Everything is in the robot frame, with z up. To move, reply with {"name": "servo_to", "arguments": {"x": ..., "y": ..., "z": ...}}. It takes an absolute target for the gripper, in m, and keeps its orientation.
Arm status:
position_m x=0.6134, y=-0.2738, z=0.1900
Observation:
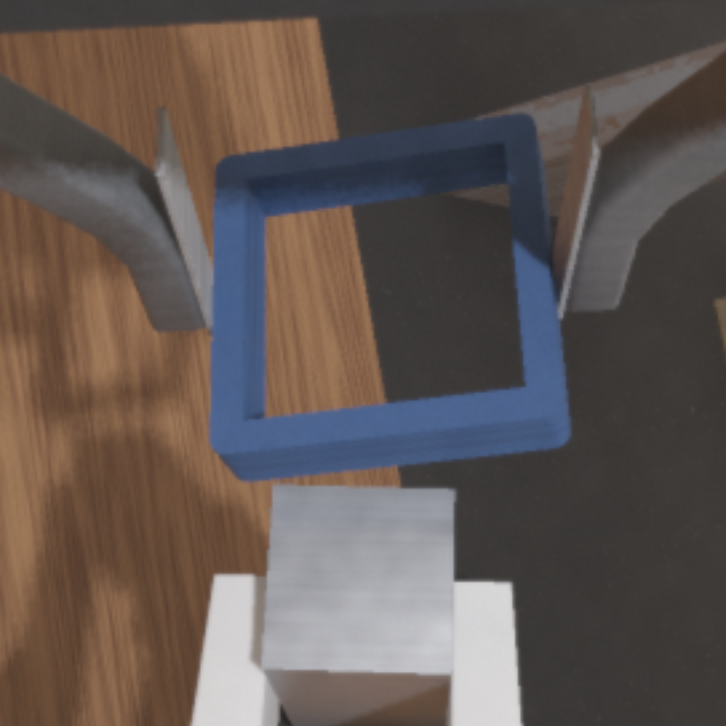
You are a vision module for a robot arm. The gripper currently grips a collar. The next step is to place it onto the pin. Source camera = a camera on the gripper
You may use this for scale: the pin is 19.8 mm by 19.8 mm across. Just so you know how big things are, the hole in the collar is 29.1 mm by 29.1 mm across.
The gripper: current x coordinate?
0.6134
